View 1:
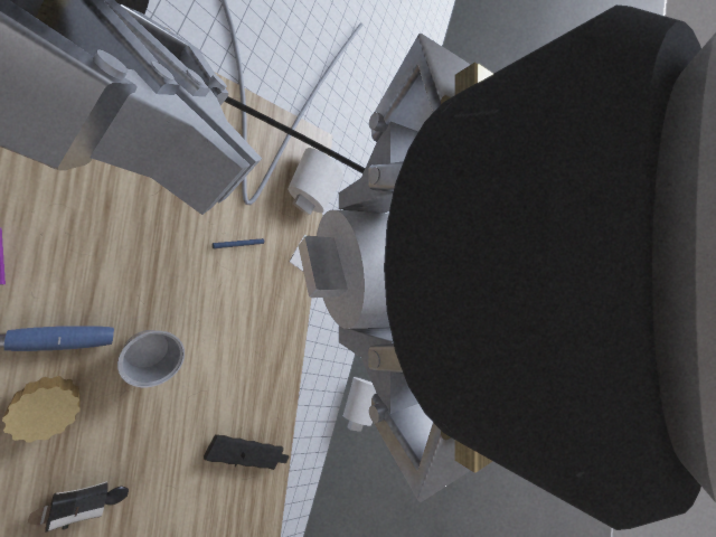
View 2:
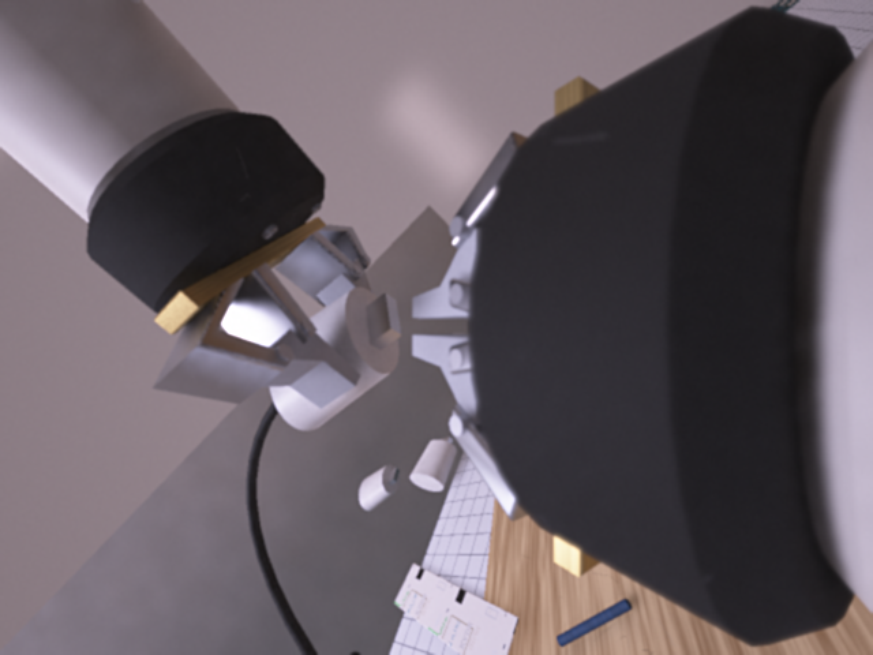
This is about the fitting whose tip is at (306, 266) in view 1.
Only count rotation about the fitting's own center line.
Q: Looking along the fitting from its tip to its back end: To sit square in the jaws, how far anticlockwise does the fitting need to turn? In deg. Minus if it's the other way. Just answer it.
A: -27.7
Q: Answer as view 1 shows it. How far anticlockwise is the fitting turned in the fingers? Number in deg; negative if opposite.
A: 27.7
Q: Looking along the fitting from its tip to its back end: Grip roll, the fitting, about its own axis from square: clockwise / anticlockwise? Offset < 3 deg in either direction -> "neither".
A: anticlockwise
